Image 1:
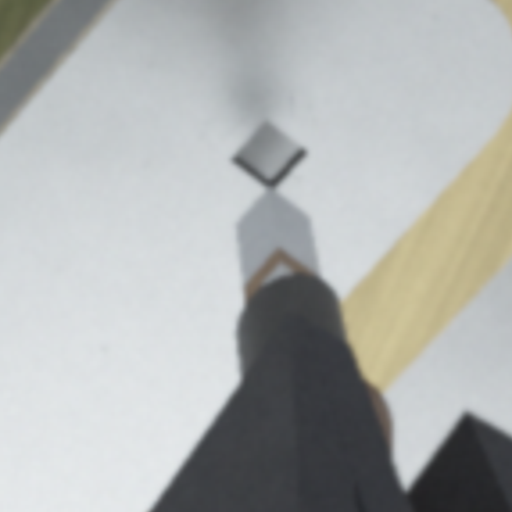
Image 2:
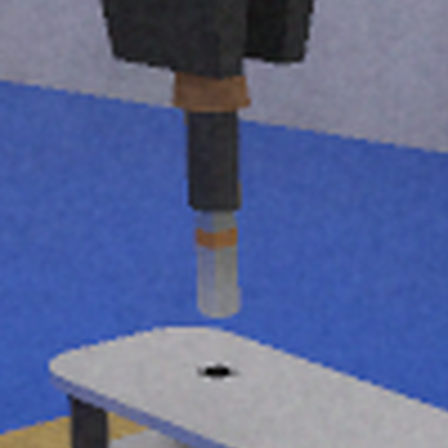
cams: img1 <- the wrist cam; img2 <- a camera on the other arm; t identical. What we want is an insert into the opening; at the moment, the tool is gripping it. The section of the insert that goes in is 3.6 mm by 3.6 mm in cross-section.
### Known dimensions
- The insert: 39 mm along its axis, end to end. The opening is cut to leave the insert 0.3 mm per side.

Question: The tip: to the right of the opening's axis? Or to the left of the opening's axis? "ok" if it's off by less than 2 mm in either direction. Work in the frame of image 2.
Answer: ok
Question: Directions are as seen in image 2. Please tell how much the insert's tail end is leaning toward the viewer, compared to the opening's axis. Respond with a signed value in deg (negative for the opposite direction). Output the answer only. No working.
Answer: 0
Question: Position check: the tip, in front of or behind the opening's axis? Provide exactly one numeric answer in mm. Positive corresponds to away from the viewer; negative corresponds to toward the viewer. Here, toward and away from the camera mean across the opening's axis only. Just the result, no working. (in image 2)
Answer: 0
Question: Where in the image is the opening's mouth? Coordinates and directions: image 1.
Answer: (269, 156)
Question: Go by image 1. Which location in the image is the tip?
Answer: (271, 215)
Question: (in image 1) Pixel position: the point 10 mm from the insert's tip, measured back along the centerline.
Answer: (283, 292)
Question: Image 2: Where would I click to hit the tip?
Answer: (219, 313)
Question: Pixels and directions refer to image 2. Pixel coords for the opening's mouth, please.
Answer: (217, 372)
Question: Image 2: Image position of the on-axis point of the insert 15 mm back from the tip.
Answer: (214, 194)
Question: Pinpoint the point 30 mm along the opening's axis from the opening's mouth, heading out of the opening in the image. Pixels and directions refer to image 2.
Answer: (212, 134)
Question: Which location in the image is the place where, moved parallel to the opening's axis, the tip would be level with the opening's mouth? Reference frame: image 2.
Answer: (220, 373)
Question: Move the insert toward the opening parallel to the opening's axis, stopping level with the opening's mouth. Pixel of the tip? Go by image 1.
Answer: (263, 161)
